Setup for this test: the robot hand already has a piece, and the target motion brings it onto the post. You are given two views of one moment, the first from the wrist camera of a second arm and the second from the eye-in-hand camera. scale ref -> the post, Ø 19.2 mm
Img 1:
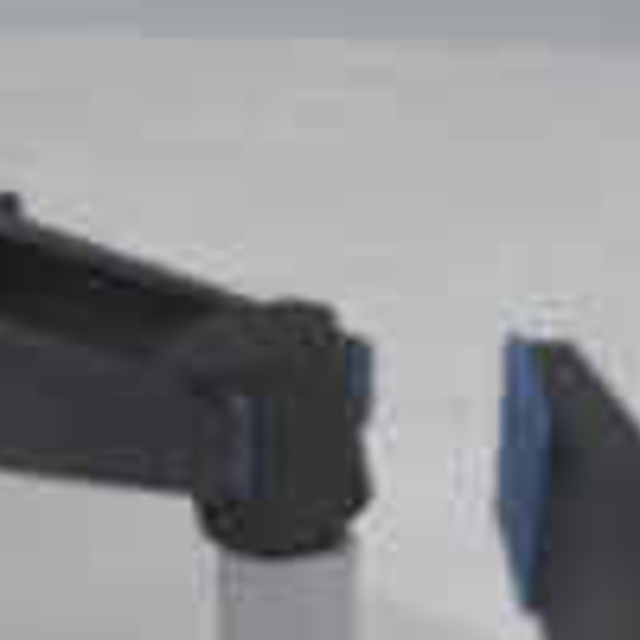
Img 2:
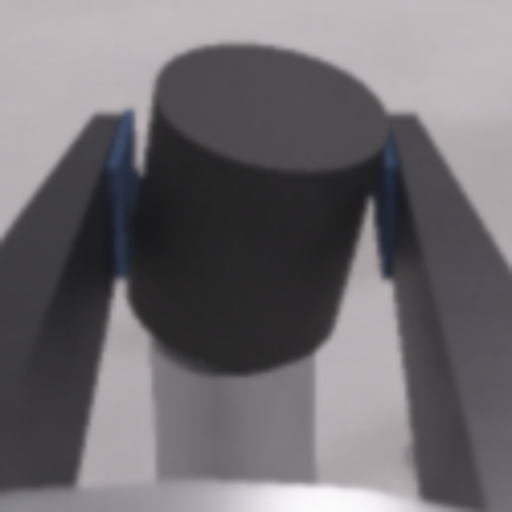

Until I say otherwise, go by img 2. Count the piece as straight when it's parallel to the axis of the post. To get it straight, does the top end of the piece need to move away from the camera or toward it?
Away
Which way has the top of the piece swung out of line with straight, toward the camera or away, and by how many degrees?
Toward the camera, 7.2°
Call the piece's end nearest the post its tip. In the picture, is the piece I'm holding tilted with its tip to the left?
Yes
